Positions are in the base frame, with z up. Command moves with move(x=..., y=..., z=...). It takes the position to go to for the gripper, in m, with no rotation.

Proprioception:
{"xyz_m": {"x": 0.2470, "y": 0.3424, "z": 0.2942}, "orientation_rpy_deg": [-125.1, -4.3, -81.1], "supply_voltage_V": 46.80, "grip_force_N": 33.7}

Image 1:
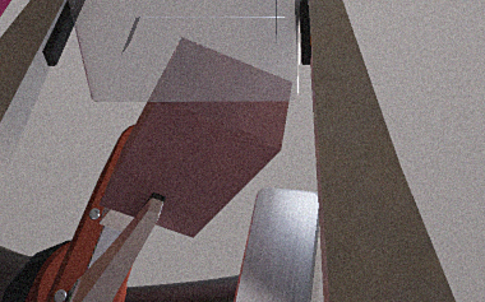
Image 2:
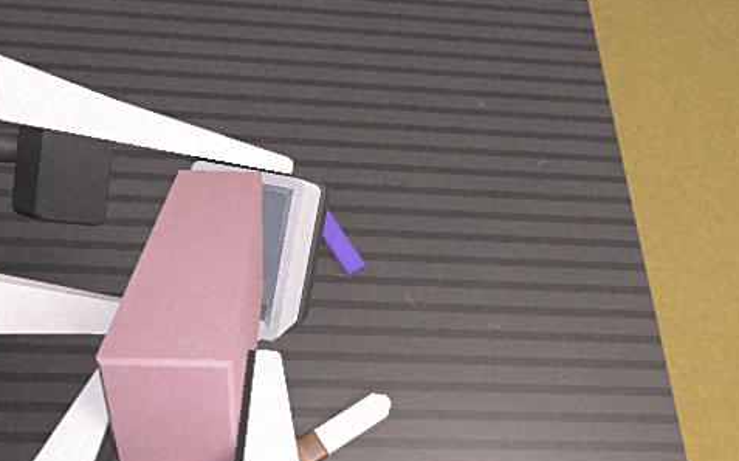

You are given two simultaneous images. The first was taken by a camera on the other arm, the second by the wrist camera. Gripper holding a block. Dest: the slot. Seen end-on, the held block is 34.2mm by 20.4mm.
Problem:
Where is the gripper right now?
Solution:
{"x": 0.2470, "y": 0.3424, "z": 0.2942}
